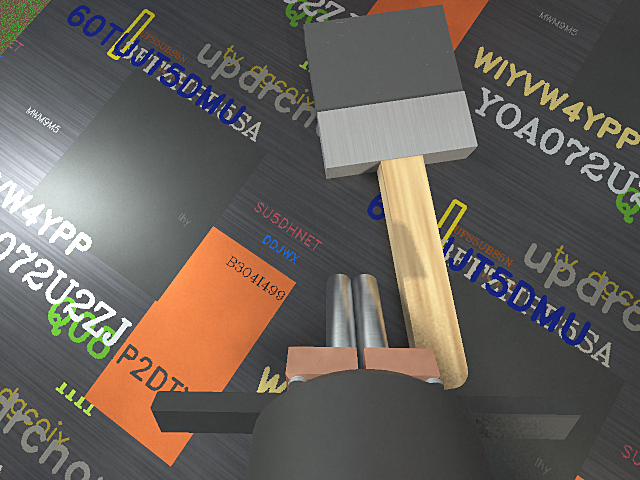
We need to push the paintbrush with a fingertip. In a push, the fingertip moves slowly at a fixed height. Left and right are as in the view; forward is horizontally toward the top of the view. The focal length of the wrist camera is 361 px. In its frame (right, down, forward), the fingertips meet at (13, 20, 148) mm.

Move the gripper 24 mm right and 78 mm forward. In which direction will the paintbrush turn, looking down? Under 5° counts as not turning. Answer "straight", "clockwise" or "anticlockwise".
straight

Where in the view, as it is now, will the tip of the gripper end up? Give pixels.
(402, 111)

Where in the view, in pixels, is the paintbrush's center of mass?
(395, 145)
